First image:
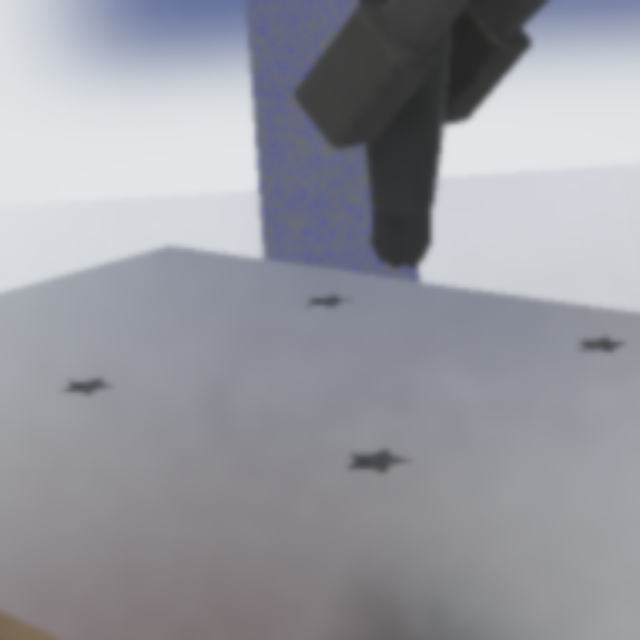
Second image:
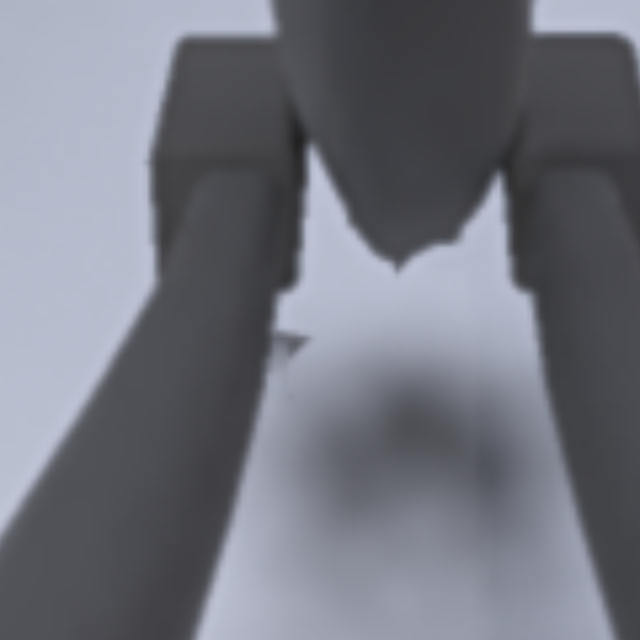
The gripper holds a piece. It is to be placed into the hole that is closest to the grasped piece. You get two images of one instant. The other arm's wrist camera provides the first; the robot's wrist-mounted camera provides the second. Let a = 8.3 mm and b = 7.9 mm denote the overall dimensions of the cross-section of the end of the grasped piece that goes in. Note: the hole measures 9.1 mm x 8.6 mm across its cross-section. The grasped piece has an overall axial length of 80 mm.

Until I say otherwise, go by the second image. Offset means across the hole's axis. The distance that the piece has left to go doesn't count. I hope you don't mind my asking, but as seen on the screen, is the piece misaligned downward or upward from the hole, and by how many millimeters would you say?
Upward, 4 mm

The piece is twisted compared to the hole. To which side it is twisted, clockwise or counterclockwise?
Counterclockwise

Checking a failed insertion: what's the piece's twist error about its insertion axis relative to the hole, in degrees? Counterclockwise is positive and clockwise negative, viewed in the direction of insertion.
26°

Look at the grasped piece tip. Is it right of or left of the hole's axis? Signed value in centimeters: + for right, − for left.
+1.3

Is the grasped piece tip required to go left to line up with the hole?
yes

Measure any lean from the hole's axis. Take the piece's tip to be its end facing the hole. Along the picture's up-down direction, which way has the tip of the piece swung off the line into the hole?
Upward
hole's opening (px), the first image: (375, 461)
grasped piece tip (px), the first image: (402, 263)
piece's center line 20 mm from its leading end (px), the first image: (404, 116)
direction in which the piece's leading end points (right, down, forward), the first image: [0.00, 0.98, 0.21]
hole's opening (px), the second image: (257, 354)
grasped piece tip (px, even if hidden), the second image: (407, 223)
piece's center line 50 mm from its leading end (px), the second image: (399, 11)
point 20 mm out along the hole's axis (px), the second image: (235, 292)
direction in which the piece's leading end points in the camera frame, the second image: [0.02, 0.24, 0.97]
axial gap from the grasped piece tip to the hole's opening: 2.3 cm
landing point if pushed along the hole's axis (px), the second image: (410, 304)
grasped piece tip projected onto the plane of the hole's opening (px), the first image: (409, 426)

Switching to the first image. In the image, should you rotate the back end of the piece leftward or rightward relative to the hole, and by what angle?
Leftward, 4°

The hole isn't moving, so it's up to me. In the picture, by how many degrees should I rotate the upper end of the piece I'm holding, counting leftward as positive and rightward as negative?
4°

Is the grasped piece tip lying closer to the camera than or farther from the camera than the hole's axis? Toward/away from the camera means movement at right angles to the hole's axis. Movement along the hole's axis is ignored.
farther
